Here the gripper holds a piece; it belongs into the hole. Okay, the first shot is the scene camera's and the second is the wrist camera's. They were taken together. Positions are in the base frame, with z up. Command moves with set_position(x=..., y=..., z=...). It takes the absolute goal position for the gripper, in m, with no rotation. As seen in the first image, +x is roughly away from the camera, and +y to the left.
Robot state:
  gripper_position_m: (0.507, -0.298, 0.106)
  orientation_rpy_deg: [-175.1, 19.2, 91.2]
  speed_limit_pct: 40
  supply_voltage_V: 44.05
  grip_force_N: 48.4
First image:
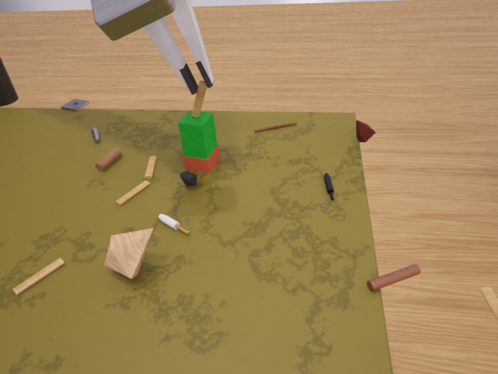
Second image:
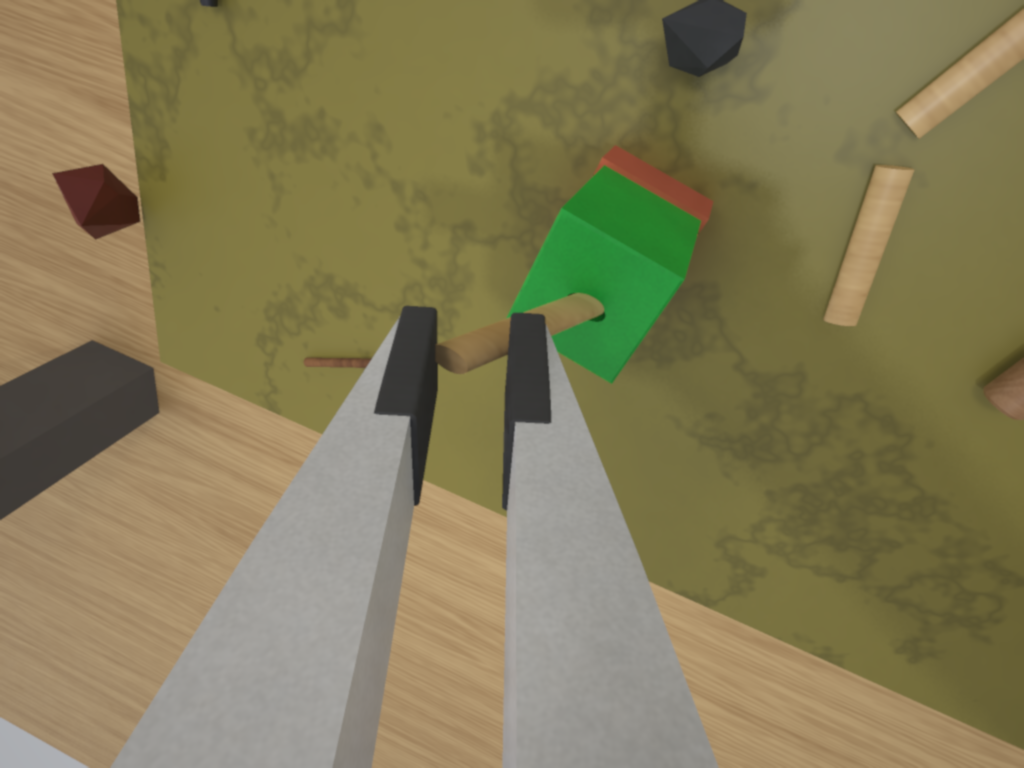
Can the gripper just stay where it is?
set_position(x=0.507, y=-0.298, z=0.106)
